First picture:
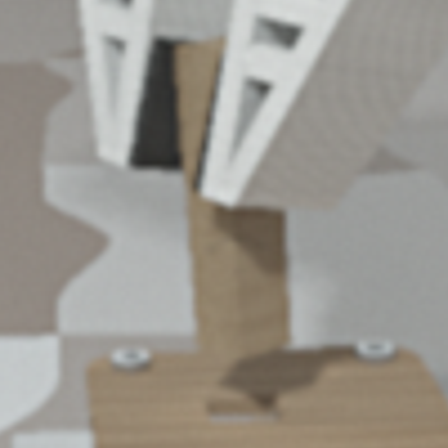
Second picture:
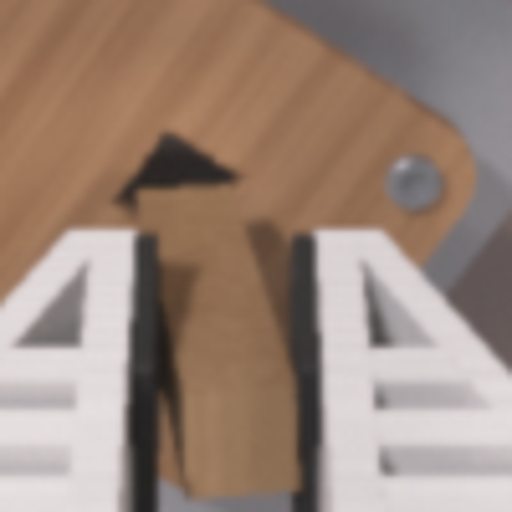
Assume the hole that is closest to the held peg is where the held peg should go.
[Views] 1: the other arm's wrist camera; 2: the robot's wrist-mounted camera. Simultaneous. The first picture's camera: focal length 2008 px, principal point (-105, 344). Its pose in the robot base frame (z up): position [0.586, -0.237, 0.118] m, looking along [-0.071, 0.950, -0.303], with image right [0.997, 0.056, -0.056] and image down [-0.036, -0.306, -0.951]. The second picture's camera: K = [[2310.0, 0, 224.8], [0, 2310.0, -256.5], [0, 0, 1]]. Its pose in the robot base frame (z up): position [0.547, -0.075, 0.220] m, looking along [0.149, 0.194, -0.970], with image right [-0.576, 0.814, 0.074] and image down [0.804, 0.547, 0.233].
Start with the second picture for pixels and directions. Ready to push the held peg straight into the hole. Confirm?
Not yet. Tilt the held peg's back end 3° left, pivoting on its tip. Roll it 36° clockwise, as seen from its back end. Then push it straight in.
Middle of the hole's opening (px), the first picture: (243, 407)
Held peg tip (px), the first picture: (243, 345)
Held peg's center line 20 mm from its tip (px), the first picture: (233, 171)
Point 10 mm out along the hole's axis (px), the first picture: (243, 323)
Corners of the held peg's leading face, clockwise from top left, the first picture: (195, 346), (246, 331), (292, 343), (241, 359)
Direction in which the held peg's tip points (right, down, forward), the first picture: [0.10, 0.96, 0.27]
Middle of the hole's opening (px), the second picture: (179, 193)
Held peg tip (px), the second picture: (184, 231)
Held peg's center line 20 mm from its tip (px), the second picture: (215, 345)
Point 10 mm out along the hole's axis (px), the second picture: (186, 245)
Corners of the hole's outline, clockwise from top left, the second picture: (168, 133), (244, 180), (190, 252), (114, 205)
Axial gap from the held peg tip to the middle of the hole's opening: 0.0074 m
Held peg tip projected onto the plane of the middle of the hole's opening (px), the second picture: (179, 193)
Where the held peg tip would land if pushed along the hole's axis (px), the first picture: (244, 407)
